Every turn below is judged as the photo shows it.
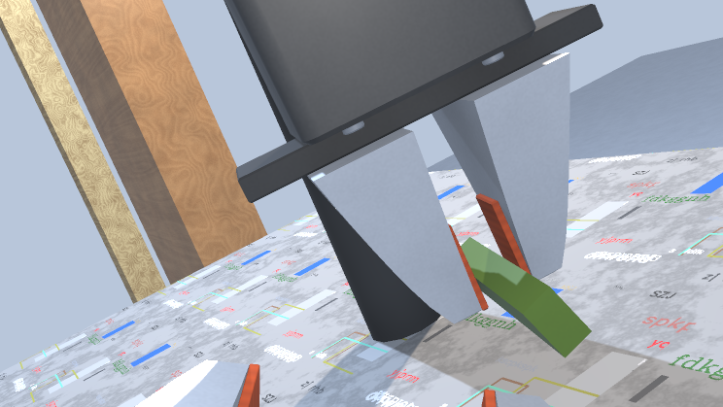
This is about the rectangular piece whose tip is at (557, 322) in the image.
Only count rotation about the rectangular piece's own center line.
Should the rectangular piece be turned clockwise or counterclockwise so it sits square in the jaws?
clockwise
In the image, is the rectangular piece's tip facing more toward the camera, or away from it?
toward
